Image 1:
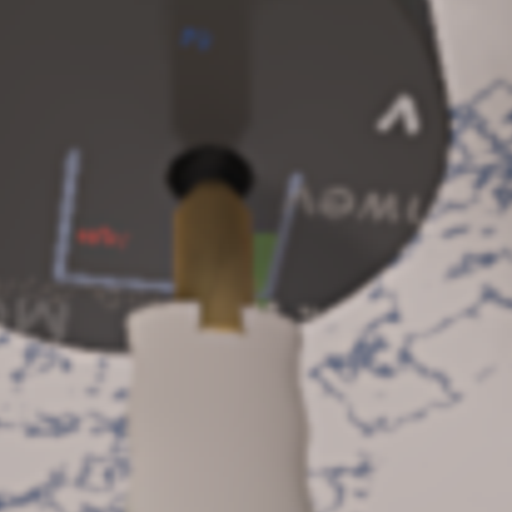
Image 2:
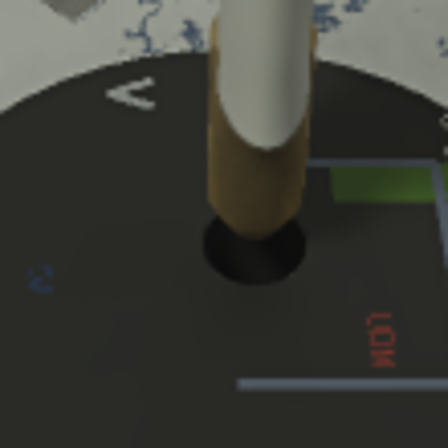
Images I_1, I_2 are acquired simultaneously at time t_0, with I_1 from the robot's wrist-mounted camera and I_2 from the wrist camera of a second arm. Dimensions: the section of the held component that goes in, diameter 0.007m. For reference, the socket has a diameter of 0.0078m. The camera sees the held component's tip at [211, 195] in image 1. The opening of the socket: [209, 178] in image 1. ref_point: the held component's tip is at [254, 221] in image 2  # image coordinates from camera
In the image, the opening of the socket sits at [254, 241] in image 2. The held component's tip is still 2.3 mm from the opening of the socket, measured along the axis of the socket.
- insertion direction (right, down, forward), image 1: [0.00, -0.68, 0.73]
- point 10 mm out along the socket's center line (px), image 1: [211, 256]
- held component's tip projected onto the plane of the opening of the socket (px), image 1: [211, 178]
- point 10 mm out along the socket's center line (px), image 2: [259, 153]
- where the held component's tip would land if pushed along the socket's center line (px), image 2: [253, 240]
